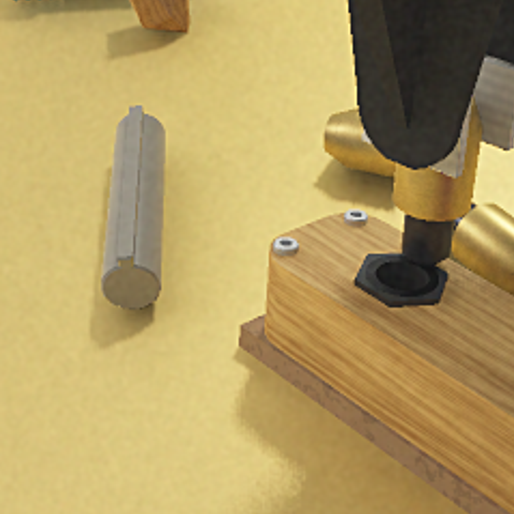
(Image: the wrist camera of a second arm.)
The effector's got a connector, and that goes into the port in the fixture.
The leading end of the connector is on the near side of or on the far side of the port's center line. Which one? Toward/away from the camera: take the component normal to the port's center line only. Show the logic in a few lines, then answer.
Leading end at [424, 256], port at [402, 275]
Gap along the axis ≈ 0.3 mm
Pushed straight in, it lands at [424, 257]
Its miss has a component of 21.9 px to the far side
Scale that way ≈ 2.37 px/mm
Offset = 21.9 / 2.37 = 9.2 mm
Answer: Far side
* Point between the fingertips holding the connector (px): [438, 145]
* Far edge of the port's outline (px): [404, 262]
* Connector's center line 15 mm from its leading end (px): [432, 197]
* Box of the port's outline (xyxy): [375, 261, 428, 290]
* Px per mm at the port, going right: 4.6
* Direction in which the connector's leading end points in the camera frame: [-0.09, 0.80, 0.59]
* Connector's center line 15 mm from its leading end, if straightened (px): [434, 197]
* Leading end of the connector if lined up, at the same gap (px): [402, 274]
